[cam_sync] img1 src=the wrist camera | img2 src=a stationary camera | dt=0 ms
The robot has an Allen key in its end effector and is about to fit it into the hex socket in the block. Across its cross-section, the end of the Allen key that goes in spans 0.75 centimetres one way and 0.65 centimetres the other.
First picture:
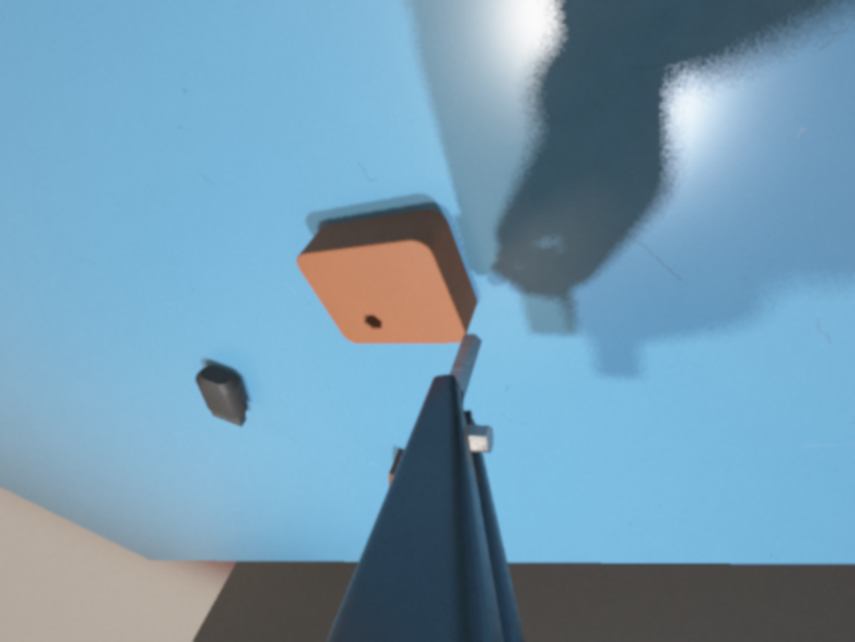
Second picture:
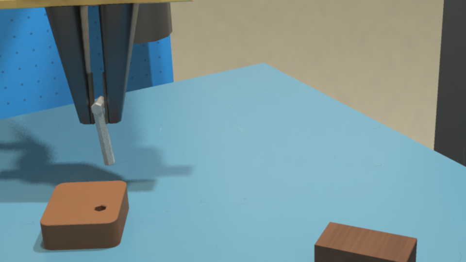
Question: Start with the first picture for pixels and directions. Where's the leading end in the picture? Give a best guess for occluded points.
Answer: (471, 340)

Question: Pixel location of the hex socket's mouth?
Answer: (372, 322)

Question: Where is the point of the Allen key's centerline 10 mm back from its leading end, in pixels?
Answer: (465, 360)

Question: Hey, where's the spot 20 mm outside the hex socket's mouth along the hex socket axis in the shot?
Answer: (351, 360)

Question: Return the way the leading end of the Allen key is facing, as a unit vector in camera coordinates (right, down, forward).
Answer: [0.29, -0.62, 0.73]

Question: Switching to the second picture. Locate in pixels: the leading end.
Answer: (109, 163)

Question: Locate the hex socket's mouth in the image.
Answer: (100, 207)

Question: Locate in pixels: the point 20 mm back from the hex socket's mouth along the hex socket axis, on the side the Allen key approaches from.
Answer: (96, 179)

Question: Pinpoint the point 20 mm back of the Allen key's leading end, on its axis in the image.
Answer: (103, 136)

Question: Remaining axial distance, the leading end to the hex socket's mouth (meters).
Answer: 0.0095 m

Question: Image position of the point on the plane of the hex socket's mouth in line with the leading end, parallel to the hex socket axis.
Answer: (111, 176)

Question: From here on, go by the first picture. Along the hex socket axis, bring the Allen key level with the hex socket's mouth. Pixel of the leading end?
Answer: (478, 320)

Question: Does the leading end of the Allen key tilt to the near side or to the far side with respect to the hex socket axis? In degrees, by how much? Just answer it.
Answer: 7 deg to the far side

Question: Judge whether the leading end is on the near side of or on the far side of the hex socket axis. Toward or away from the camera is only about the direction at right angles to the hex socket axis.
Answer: near side

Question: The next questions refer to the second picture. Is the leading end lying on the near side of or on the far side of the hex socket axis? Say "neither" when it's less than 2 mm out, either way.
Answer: far side

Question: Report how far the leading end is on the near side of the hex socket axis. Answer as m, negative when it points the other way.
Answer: -0.0434

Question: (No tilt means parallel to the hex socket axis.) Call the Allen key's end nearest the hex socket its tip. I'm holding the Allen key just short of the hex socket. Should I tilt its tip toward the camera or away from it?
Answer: Away from the camera.
